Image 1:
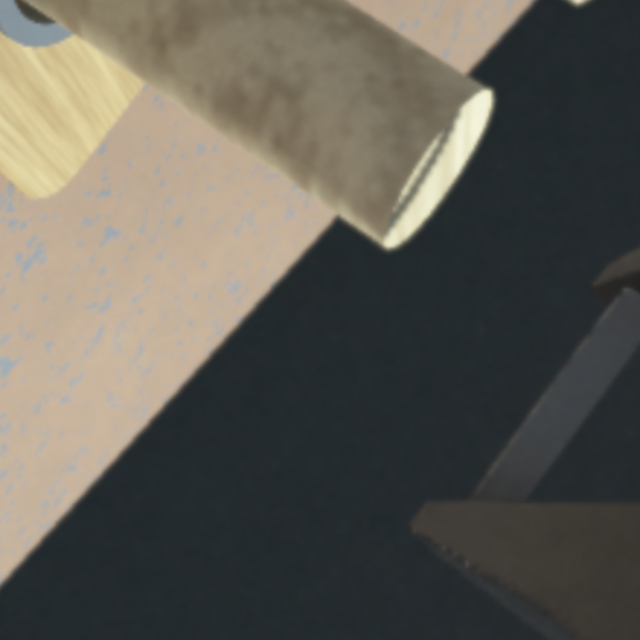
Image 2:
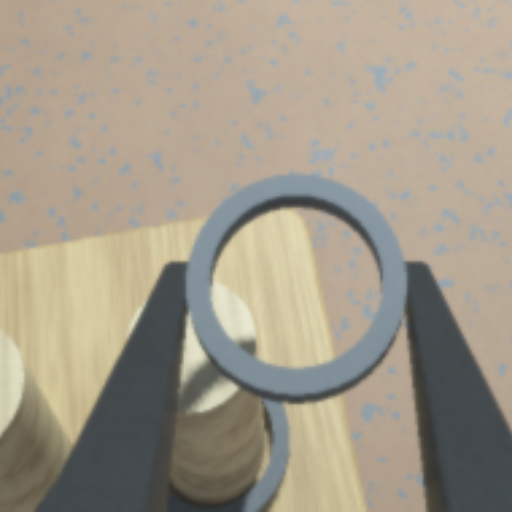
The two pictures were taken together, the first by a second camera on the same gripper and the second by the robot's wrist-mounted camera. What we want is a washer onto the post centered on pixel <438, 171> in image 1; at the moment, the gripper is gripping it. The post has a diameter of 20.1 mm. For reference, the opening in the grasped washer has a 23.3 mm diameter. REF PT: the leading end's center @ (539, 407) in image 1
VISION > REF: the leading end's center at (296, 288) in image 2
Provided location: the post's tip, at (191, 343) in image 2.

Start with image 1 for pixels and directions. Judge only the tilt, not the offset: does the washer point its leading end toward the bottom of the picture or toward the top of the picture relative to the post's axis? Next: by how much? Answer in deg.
0.3° down
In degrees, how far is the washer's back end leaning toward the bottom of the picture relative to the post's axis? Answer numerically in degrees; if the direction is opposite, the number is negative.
-0.3
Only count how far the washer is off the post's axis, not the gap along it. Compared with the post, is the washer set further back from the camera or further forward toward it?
Further forward
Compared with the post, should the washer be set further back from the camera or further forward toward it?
Further back
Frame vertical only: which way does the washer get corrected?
Toward the top
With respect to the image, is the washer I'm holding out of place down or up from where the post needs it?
down
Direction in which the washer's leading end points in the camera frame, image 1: [-0.79, -0.58, 0.21]
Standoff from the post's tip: 0.024 m
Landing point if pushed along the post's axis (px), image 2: (297, 348)
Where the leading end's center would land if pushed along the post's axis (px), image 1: (349, 275)
